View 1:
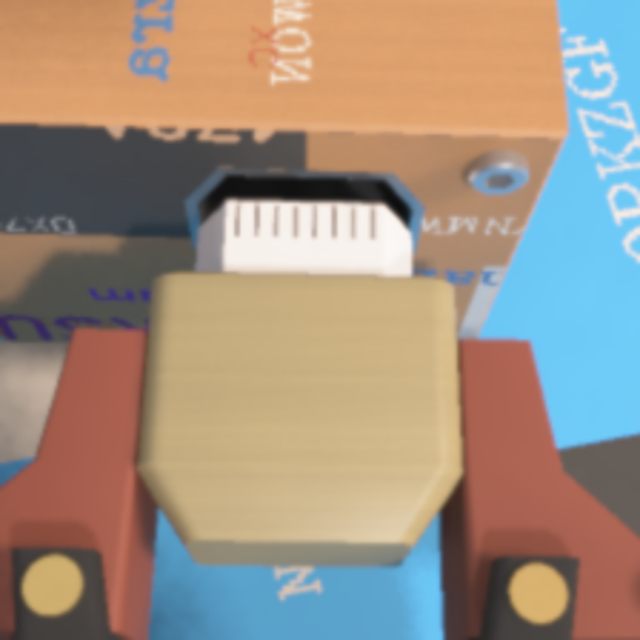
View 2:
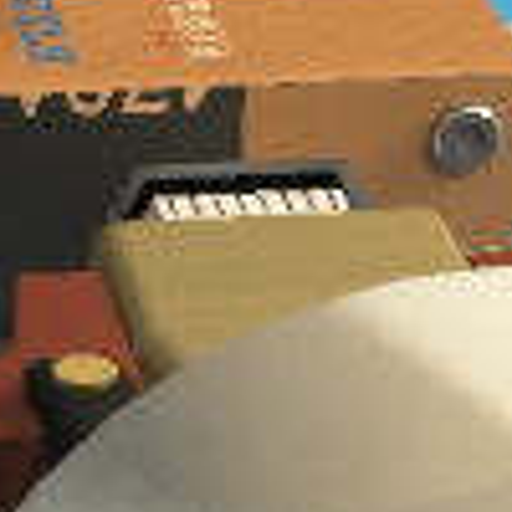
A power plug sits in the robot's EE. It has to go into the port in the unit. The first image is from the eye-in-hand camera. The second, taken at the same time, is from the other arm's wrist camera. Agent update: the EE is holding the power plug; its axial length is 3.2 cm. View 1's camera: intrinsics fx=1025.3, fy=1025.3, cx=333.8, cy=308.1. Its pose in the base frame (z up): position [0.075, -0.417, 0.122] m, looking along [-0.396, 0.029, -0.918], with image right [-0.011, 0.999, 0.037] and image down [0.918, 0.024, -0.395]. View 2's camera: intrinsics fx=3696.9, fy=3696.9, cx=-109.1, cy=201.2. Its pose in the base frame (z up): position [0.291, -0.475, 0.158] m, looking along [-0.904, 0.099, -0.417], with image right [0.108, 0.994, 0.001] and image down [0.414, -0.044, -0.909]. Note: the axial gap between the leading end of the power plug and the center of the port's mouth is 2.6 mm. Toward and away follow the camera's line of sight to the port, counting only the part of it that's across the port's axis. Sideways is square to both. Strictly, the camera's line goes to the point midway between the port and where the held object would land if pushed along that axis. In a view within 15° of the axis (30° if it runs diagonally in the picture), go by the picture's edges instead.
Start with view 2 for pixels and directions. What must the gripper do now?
It's lined up and straight, so guide it straight in.
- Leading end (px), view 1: (304, 235)
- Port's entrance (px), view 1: (305, 213)
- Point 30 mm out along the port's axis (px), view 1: (298, 500)
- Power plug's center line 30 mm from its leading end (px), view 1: (299, 528)
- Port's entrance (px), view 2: (237, 259)
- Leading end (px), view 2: (243, 273)
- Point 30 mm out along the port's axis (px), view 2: (315, 432)
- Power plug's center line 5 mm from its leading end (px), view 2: (255, 300)
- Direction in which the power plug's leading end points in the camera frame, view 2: [-0.11, -0.41, 0.90]
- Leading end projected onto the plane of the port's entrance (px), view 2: (237, 259)
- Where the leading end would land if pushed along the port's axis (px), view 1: (305, 213)
